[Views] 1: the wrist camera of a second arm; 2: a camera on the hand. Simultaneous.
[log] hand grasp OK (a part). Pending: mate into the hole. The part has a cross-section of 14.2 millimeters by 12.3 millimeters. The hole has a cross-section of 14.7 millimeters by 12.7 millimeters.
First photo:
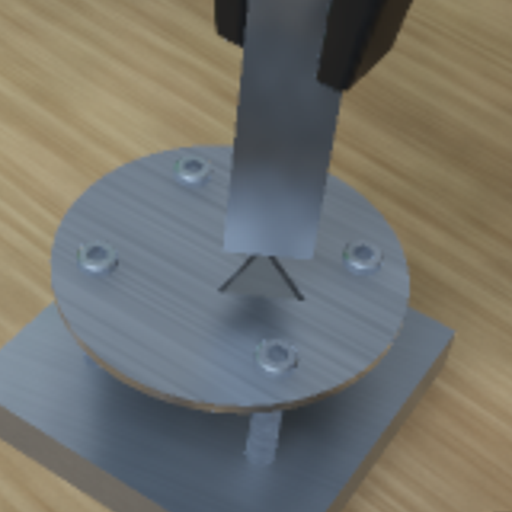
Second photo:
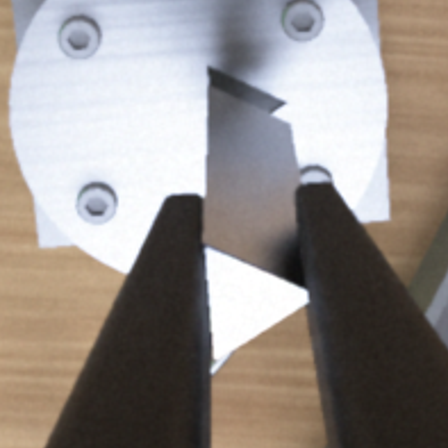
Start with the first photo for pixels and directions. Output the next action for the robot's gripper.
It's lined up and straight, so guide it straight in.
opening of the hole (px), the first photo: (262, 277)
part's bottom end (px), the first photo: (268, 238)
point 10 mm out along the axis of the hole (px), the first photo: (268, 234)
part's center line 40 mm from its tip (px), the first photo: (297, 30)
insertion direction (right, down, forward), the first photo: [-0.08, 0.69, 0.72]
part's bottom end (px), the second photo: (237, 126)
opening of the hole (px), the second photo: (236, 106)
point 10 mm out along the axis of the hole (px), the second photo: (237, 128)
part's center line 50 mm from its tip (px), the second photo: (245, 285)
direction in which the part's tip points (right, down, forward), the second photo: [-0.02, -0.18, 0.98]
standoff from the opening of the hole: 9.1 mm
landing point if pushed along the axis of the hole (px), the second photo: (236, 106)
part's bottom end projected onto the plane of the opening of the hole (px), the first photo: (262, 277)

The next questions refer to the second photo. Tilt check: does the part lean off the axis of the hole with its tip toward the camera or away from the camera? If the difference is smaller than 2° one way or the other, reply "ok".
ok
